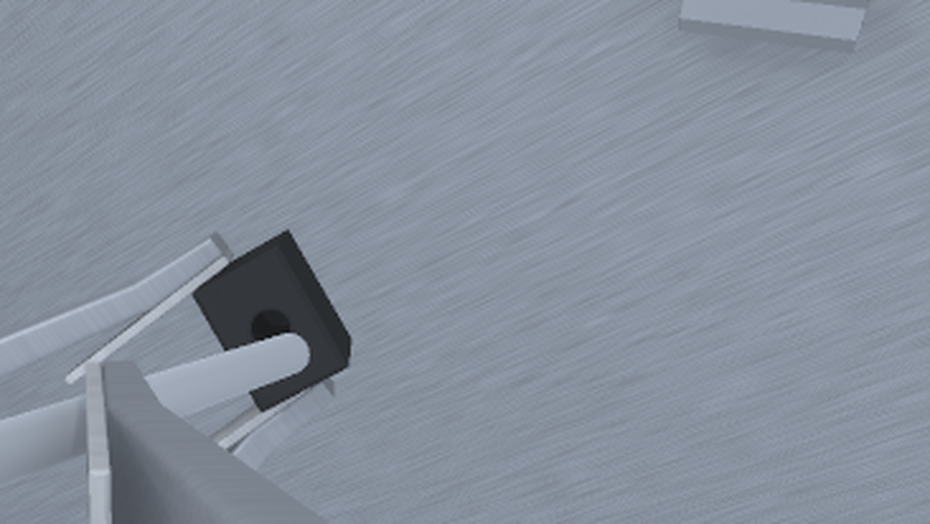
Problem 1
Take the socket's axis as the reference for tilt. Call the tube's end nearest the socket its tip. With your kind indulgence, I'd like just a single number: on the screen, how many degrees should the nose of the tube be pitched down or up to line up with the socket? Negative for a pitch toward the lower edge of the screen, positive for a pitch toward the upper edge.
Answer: +2.8°
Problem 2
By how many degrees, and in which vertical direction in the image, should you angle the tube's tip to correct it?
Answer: 2.8° up
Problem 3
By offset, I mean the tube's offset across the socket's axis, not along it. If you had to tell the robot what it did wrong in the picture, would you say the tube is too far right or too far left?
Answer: I'd say it's too far right.
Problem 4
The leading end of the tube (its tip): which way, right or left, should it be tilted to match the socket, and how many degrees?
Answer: Left, 17.0°
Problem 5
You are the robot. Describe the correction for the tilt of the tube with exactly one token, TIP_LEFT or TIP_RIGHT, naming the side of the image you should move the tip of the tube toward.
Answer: TIP_LEFT
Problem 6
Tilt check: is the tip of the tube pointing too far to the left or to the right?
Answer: right
